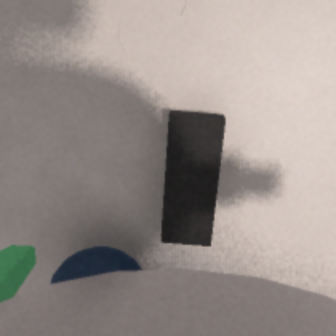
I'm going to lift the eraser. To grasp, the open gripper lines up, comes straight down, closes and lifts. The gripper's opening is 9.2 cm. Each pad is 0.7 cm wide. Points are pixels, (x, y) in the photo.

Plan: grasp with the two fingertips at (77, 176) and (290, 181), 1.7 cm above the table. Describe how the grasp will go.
The fingers miss it, and close on air.
